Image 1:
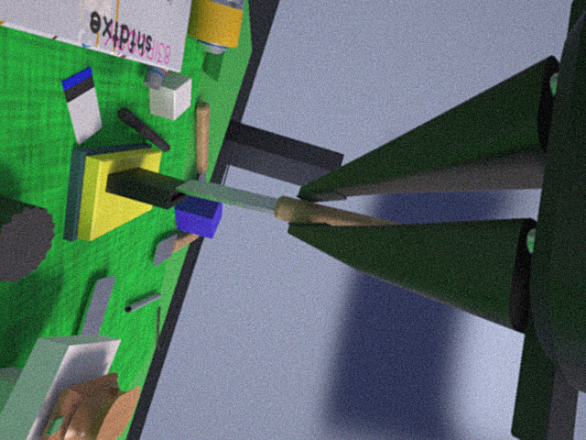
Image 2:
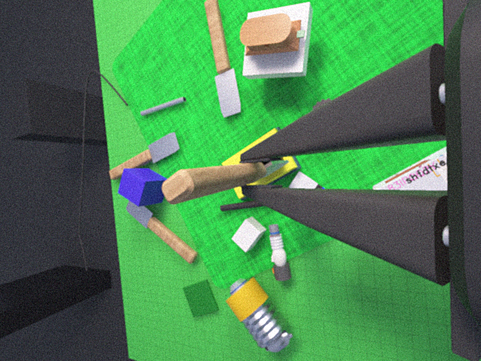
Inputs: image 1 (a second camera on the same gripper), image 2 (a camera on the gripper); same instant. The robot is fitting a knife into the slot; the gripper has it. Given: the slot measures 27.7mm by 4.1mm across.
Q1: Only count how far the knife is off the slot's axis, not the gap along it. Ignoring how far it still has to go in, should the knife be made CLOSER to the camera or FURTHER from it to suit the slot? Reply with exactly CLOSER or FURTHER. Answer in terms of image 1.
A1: FURTHER
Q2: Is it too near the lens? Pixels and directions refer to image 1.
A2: Yes
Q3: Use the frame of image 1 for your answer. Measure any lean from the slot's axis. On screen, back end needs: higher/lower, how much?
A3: Lower, 3°
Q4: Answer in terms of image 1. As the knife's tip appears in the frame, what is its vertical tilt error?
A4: Tip tilted down
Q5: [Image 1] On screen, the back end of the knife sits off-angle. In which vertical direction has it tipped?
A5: Up
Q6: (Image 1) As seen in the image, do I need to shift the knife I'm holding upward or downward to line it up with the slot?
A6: downward
